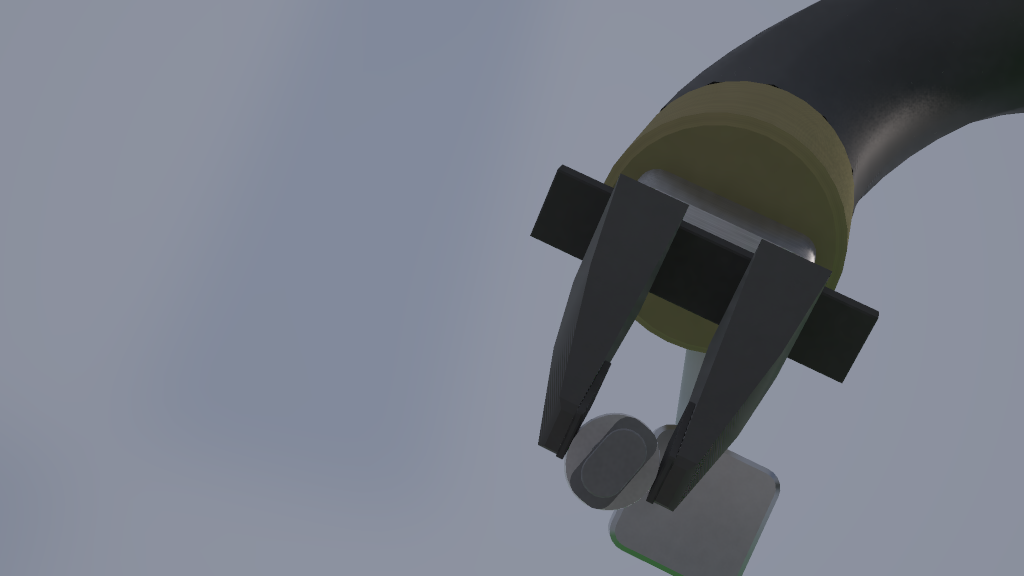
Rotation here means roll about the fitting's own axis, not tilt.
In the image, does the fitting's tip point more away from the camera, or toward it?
toward
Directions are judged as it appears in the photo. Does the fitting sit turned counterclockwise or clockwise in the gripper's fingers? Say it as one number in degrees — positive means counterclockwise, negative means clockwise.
-15
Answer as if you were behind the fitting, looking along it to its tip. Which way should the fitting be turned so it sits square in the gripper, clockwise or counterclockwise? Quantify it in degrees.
15° clockwise
